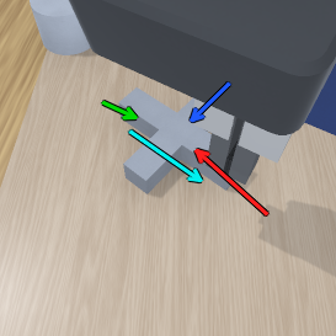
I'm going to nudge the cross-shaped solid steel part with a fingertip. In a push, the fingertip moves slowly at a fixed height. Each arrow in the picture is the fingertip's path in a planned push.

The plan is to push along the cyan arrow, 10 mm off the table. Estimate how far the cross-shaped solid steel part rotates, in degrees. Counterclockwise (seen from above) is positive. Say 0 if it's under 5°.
44
